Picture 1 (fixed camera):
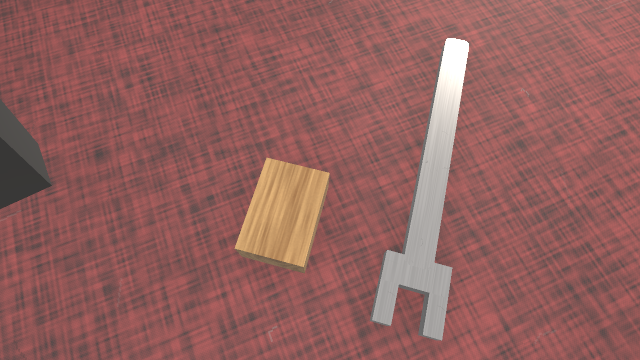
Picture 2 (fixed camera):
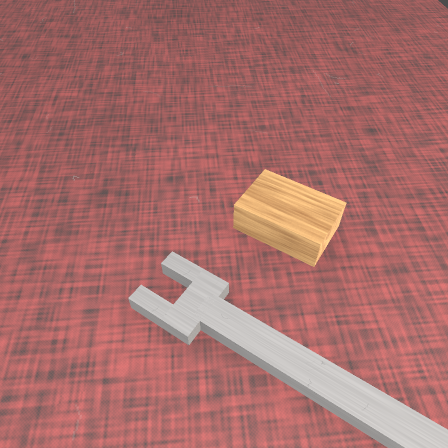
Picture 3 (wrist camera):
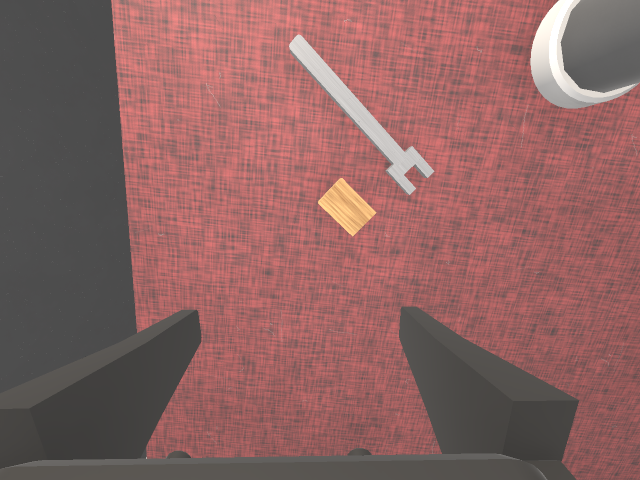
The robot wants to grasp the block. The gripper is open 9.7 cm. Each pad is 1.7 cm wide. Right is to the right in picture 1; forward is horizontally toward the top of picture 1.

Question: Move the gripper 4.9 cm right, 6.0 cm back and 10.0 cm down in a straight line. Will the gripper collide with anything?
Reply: No
